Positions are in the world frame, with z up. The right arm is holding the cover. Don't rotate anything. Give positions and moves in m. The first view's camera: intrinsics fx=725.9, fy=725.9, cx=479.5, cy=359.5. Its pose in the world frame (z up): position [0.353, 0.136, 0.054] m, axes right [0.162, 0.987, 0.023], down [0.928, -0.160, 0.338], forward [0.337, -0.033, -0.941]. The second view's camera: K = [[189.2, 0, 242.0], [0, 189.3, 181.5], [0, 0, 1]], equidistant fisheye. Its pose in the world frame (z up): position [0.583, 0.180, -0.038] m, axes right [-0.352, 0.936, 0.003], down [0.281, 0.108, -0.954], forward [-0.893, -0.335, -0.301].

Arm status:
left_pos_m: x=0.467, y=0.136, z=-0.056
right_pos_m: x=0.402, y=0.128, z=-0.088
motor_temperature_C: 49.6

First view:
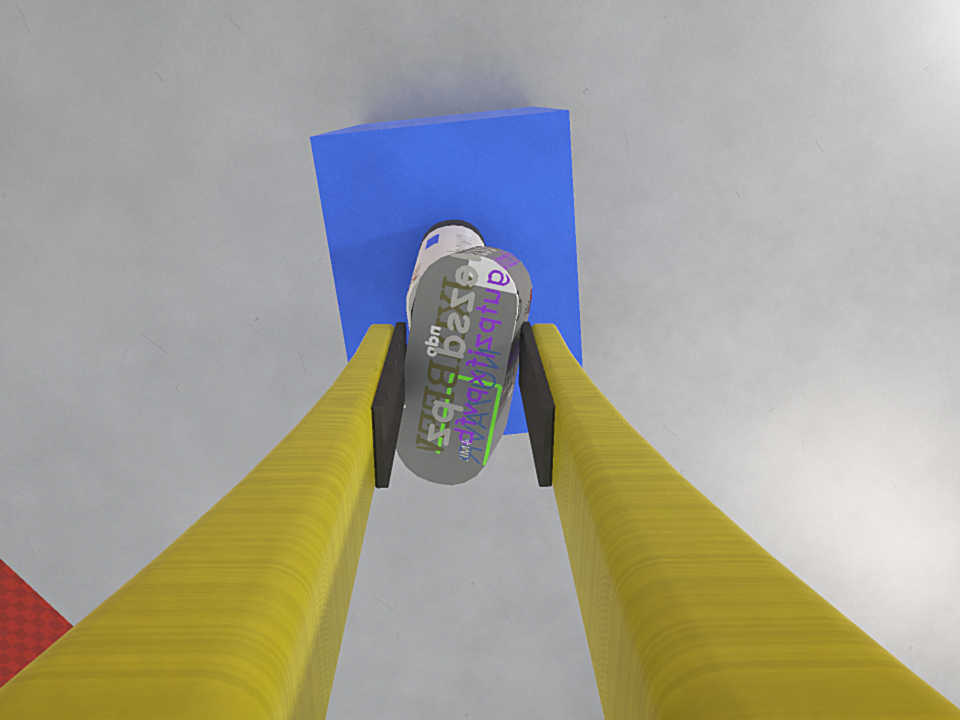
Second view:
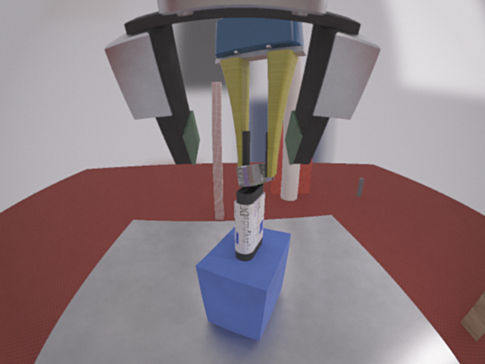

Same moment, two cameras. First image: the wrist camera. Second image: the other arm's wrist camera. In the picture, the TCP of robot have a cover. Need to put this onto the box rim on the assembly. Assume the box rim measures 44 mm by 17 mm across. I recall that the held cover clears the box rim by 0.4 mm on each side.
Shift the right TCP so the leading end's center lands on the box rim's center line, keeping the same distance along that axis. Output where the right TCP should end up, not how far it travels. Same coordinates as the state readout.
x=0.408, y=0.123, z=-0.088
